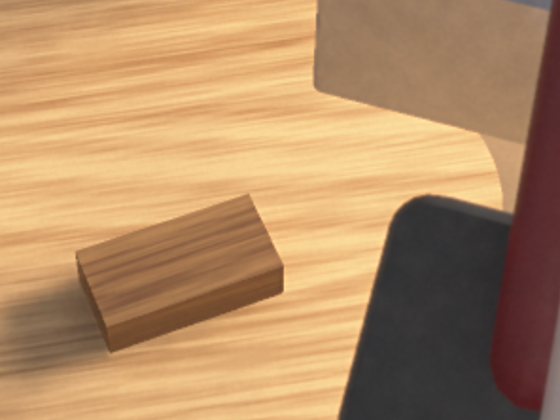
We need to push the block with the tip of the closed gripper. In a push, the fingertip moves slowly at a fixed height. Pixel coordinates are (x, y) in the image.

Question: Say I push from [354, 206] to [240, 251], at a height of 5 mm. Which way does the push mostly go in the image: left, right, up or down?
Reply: left

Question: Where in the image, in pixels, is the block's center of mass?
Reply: [180, 272]

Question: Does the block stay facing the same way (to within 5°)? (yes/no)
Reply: yes
